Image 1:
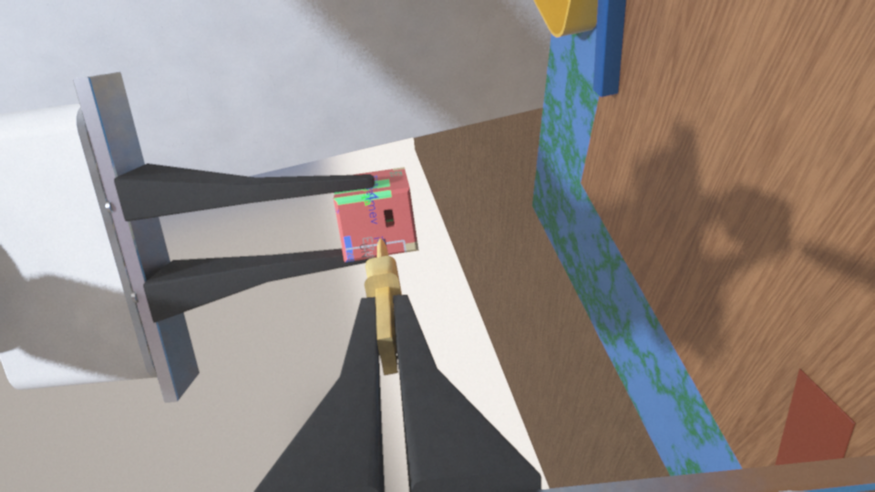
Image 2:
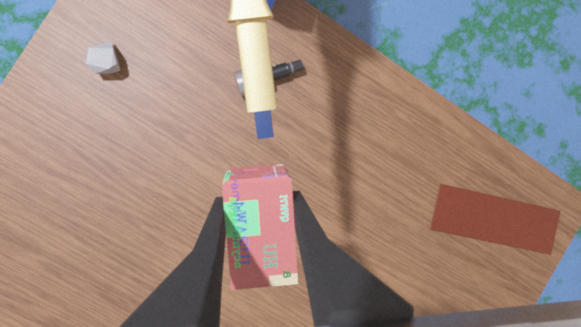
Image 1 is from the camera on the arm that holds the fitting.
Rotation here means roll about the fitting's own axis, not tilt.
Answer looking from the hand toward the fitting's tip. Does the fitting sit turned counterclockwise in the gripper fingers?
Yes

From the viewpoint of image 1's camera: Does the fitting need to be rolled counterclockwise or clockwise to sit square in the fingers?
Clockwise

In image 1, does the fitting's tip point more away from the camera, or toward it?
Away
